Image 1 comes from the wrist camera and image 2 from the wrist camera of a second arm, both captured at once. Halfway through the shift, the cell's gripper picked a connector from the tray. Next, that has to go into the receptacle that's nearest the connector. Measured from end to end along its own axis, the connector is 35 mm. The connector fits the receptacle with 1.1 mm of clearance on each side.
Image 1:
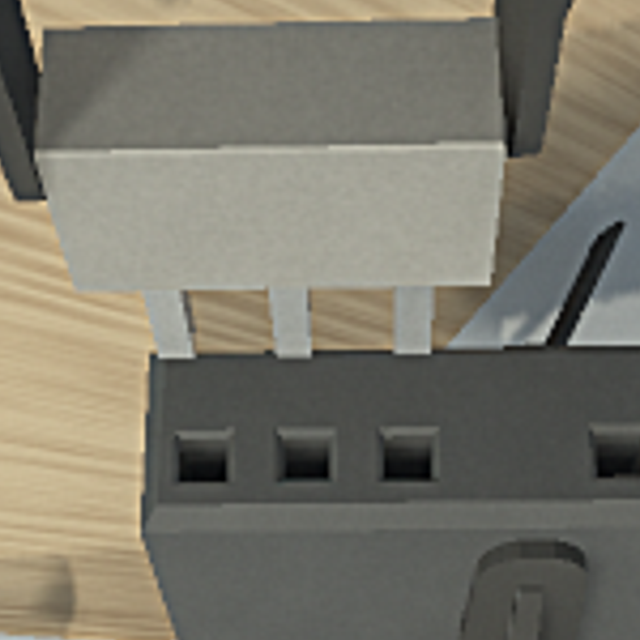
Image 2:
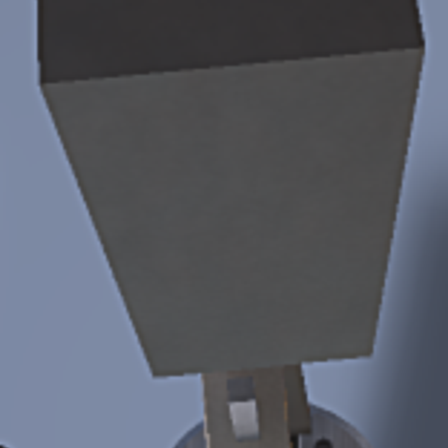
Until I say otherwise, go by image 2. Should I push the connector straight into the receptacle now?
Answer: Yes. It's lined up and straight, so guide it straight in.
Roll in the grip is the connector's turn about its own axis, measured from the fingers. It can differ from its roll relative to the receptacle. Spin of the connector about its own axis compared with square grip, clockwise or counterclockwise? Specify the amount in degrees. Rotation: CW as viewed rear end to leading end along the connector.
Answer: Clockwise, 5 deg
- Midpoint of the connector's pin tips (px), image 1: (294, 340)
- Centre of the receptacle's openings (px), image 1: (305, 455)
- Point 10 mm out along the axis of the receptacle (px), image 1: (301, 409)
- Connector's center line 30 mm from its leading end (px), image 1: (273, 128)
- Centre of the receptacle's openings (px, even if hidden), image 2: (218, 228)
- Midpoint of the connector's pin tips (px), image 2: (233, 311)
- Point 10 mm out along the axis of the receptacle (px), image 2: (224, 268)
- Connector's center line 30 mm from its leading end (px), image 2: (245, 388)
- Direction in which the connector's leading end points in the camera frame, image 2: [-0.02, -0.32, -0.95]
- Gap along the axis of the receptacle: 22.5 mm
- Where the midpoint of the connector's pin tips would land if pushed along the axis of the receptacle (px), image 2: (220, 229)
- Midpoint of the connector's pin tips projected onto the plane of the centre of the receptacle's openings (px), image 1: (305, 453)
